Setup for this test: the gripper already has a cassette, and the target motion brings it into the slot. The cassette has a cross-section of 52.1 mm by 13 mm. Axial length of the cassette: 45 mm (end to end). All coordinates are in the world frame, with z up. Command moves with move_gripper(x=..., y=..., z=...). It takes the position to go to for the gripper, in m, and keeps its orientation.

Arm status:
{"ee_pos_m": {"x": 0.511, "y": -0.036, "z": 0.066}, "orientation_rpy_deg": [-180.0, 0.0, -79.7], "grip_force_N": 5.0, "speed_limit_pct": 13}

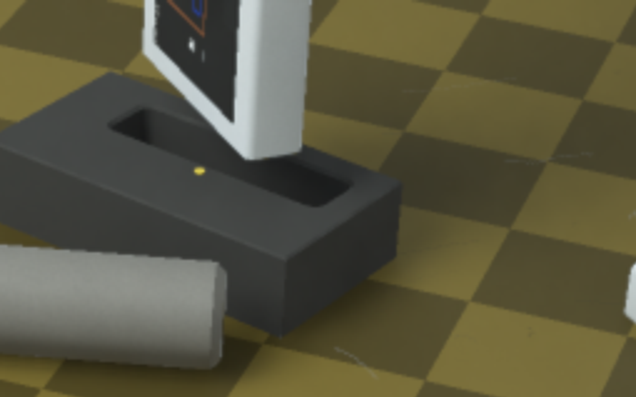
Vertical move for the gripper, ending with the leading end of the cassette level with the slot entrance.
move_gripper(x=0.511, y=-0.036, z=0.054)
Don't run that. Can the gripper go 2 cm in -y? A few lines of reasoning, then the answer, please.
Now at {"x": 0.511, "y": -0.036, "z": 0.066}
Move by {"x": 0.000, "y": -0.020, "z": 0.000}
x: 0.511 + 0.000 = 0.511
y: -0.036 - 0.020 = -0.056
z: 0.066 + 0.000 = 0.066
Answer: move_gripper(x=0.511, y=-0.056, z=0.066)
